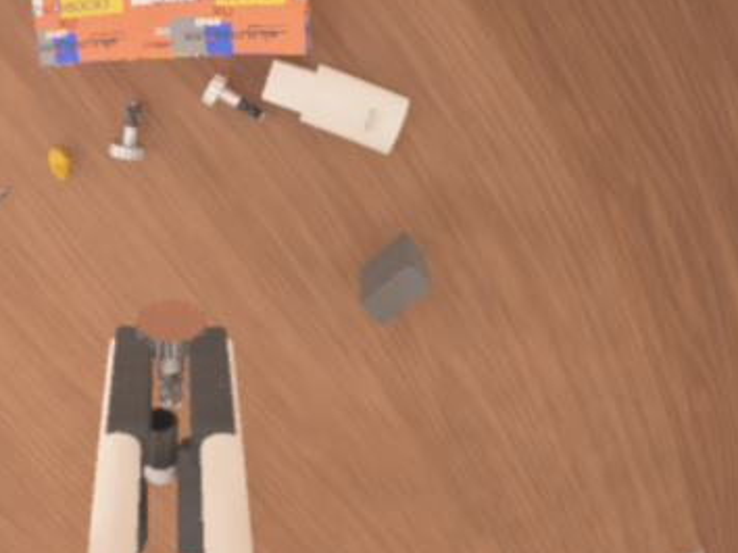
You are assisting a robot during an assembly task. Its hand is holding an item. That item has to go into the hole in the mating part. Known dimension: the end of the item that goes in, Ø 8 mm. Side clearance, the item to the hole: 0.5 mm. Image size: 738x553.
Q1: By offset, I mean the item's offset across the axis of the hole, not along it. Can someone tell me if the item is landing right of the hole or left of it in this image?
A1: It's landing right of it.

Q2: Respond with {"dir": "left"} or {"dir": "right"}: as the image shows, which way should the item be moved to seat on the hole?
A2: {"dir": "left"}

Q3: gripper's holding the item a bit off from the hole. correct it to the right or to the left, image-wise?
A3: to the left

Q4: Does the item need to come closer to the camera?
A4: Yes.

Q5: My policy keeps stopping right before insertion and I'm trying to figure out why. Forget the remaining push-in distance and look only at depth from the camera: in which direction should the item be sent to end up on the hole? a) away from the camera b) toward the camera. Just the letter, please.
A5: b
